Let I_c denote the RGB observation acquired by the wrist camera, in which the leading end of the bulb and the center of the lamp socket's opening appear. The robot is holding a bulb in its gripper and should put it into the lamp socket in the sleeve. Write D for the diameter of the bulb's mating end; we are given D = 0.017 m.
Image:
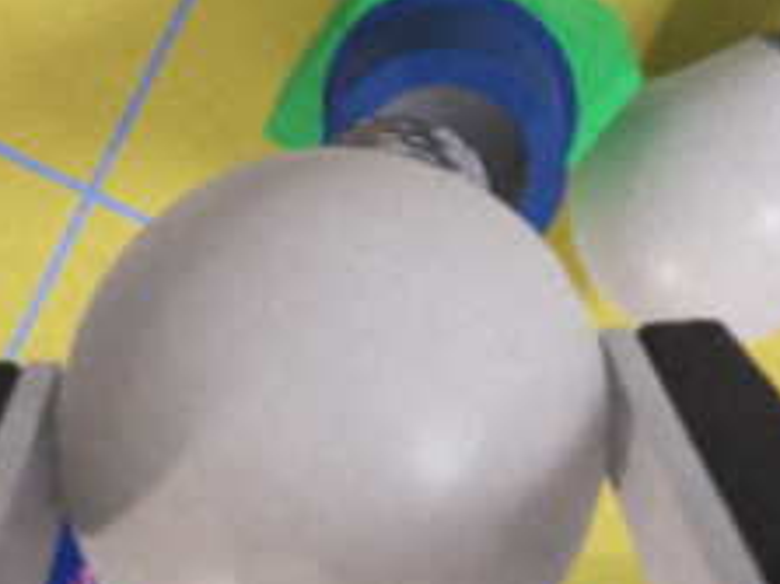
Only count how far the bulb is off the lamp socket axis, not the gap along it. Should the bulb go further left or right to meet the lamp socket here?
right

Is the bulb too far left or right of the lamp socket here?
left

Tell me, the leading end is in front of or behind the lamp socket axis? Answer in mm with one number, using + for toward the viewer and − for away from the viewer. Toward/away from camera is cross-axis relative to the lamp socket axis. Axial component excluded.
0.5

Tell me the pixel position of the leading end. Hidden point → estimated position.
(400, 196)

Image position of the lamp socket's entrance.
(442, 169)

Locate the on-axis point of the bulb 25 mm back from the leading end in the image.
(363, 324)

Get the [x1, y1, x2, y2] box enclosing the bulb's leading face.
[317, 117, 483, 272]

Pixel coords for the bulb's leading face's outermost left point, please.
(318, 183)

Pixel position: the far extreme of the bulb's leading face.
(389, 271)

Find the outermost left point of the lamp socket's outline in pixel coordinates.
(355, 156)

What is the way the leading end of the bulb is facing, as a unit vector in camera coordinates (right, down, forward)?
[0.09, -0.33, 0.94]

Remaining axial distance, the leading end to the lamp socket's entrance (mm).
9.8 mm

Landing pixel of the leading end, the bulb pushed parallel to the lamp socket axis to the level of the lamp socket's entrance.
(407, 159)

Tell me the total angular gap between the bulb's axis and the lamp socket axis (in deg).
2°
